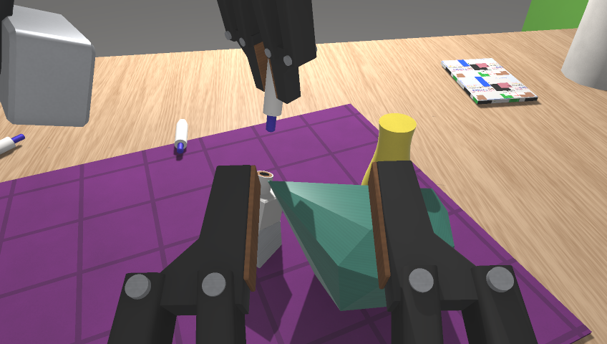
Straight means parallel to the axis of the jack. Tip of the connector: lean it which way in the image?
Left
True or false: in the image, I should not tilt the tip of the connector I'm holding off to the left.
False
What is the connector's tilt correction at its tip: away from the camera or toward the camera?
The tip needs 9° toward the camera.
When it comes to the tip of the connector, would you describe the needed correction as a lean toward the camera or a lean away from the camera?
Toward
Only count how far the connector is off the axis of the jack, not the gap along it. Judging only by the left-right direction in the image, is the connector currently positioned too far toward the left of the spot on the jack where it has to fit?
Yes
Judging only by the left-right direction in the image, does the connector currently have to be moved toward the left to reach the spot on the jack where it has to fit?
No
